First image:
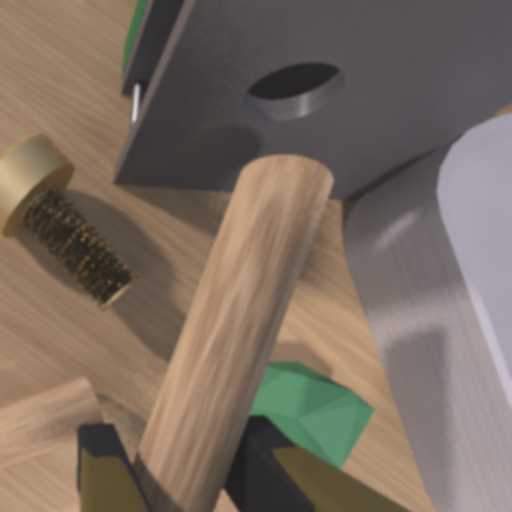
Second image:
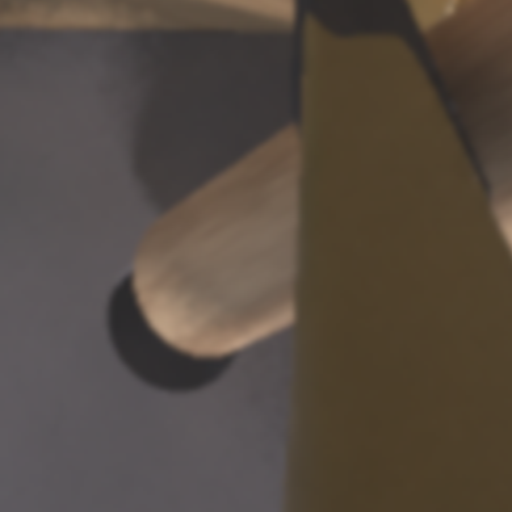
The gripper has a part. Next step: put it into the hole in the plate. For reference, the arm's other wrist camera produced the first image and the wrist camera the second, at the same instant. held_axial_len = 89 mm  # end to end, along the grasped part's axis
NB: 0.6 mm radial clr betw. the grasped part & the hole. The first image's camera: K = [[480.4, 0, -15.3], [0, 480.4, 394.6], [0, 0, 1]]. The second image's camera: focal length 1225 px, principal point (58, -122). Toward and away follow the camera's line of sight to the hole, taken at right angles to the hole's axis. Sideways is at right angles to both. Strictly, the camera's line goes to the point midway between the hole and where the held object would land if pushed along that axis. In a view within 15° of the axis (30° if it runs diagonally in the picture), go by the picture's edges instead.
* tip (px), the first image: (284, 181)
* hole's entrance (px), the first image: (290, 94)
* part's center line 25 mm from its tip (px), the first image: (249, 276)
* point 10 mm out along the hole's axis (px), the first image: (287, 134)
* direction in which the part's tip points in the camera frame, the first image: [0.36, -0.93, 0.04]
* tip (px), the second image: (199, 280)
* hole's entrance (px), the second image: (174, 319)
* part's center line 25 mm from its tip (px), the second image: (287, 230)
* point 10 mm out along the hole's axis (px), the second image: (185, 302)
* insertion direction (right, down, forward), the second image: [-0.08, 0.55, 0.83]
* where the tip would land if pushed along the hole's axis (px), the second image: (174, 318)
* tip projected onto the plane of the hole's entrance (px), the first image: (290, 94)
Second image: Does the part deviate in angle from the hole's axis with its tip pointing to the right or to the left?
left
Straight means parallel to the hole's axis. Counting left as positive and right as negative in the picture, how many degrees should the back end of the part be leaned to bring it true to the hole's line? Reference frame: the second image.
16°
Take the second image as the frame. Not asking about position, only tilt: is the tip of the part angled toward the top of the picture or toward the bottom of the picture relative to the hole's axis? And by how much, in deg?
0°
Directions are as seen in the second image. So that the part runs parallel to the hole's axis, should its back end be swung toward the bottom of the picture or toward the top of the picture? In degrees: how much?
0°
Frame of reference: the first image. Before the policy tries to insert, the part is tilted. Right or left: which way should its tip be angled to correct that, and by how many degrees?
Left, 13 degrees
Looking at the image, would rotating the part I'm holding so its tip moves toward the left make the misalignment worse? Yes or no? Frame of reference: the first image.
No
